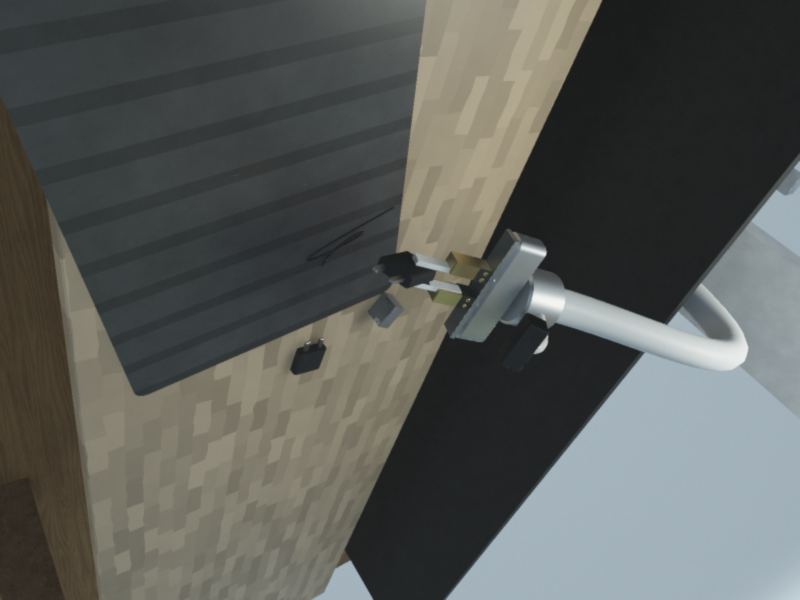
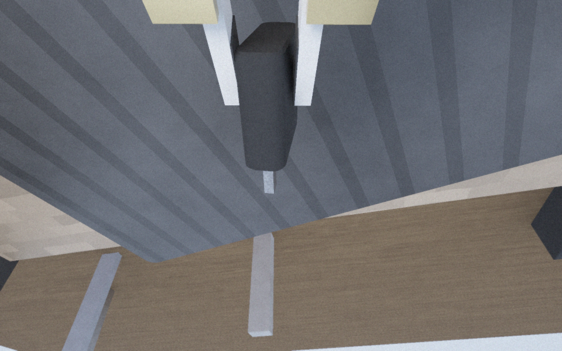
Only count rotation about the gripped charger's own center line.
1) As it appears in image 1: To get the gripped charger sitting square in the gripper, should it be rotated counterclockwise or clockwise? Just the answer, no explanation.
clockwise
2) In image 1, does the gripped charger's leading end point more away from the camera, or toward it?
toward
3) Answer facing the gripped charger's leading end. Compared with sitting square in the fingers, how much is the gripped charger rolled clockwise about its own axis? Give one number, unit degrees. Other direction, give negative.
-9
